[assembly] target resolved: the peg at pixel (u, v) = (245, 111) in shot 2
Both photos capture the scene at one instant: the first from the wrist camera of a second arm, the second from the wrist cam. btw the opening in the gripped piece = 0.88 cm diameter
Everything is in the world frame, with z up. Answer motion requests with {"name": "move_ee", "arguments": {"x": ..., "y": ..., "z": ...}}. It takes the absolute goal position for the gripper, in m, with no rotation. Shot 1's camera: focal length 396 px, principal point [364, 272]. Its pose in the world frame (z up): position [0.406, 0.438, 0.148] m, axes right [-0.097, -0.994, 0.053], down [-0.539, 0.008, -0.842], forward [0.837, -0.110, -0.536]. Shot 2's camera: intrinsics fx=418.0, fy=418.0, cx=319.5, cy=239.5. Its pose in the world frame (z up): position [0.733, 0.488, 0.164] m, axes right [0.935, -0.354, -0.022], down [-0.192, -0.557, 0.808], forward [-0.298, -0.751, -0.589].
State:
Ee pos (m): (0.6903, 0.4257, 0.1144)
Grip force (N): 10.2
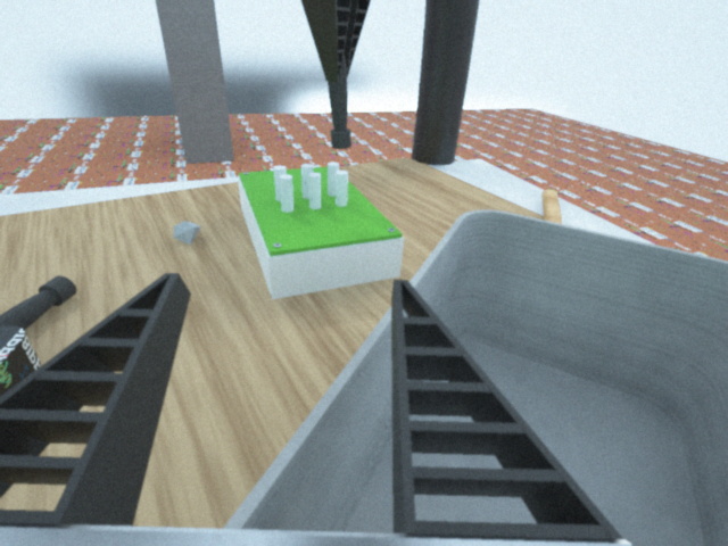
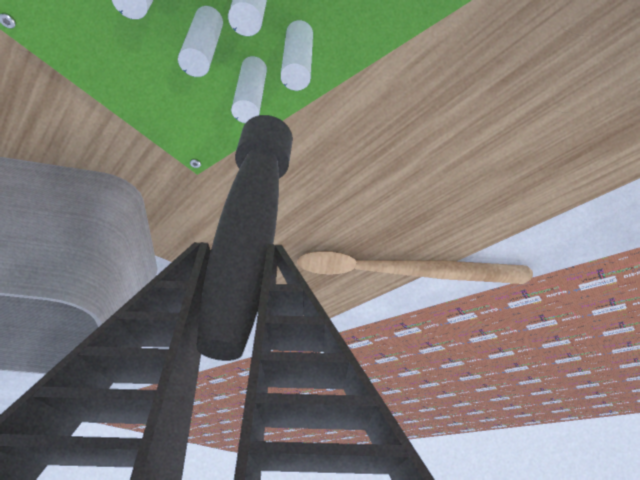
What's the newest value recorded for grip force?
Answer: 10.2 N
